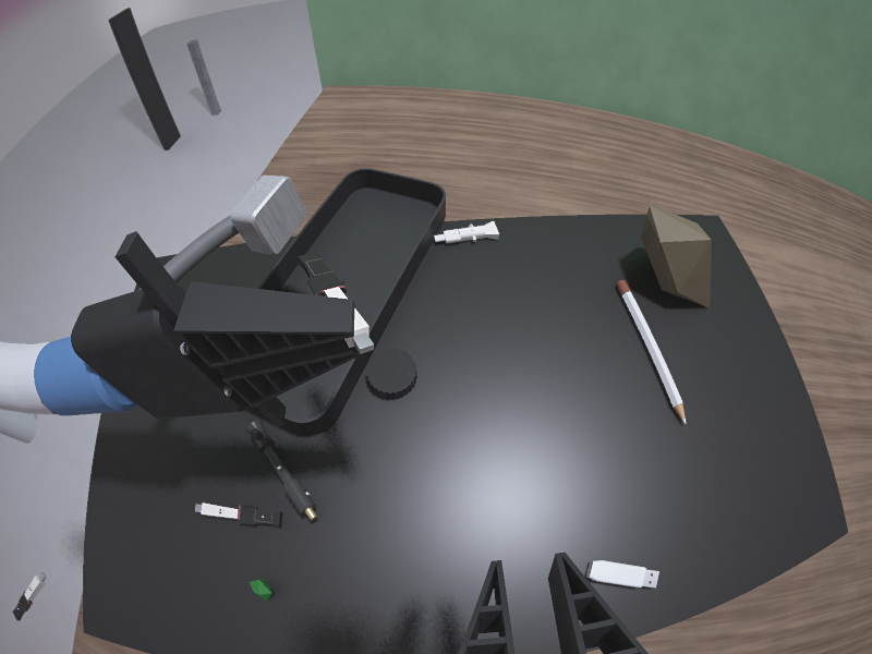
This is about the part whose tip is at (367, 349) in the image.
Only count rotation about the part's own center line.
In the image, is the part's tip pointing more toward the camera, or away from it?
Toward
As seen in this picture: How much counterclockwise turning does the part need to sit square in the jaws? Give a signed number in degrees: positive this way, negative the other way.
20
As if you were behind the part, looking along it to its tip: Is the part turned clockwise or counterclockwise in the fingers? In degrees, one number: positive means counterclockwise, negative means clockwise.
20
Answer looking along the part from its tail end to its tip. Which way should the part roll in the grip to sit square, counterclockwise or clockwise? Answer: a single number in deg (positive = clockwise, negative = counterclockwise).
20
